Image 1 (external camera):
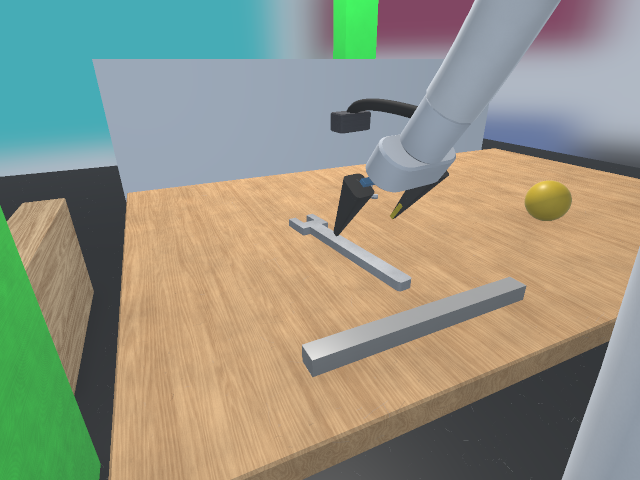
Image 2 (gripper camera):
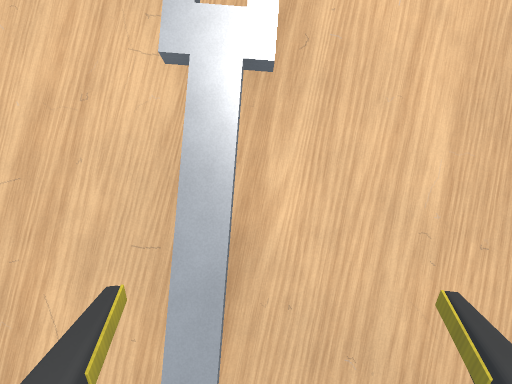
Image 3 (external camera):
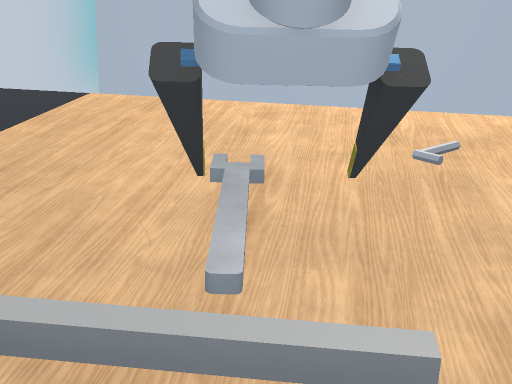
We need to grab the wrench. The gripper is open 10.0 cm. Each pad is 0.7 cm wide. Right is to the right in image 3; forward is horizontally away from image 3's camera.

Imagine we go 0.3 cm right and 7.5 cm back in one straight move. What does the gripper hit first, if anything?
Nothing
